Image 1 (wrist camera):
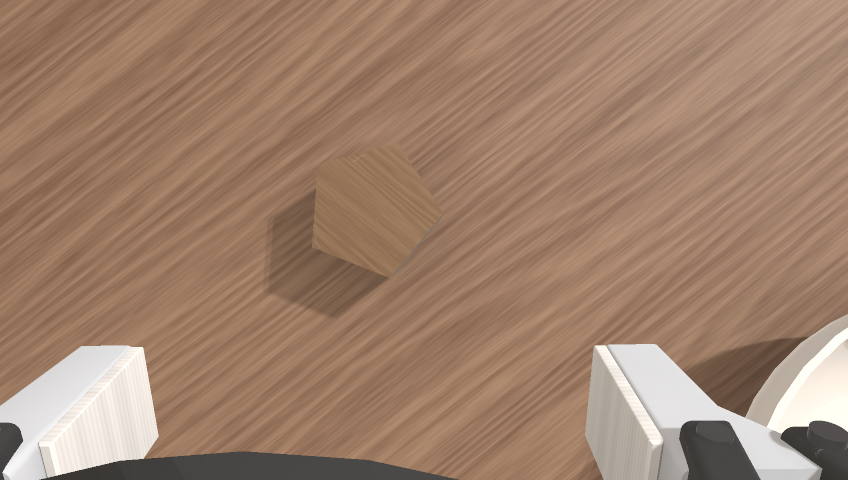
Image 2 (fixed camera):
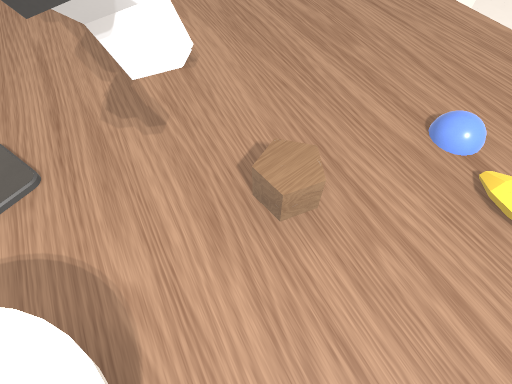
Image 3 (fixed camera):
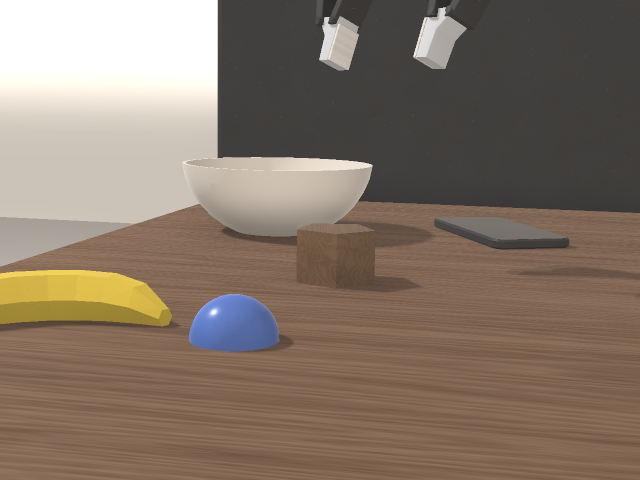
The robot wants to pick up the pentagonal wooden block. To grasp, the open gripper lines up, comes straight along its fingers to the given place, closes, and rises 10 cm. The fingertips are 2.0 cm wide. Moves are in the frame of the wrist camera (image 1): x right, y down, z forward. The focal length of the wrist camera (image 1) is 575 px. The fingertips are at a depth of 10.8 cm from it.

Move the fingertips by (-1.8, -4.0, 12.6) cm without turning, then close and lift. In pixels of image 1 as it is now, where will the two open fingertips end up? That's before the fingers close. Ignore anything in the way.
(253, 212) and (455, 211)

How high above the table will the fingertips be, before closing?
1.9 cm

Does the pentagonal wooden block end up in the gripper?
Yes

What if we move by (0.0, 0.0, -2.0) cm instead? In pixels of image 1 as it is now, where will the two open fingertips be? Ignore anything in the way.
(94, 425) and (627, 424)

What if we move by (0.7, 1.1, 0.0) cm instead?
(189, 451) and (626, 449)
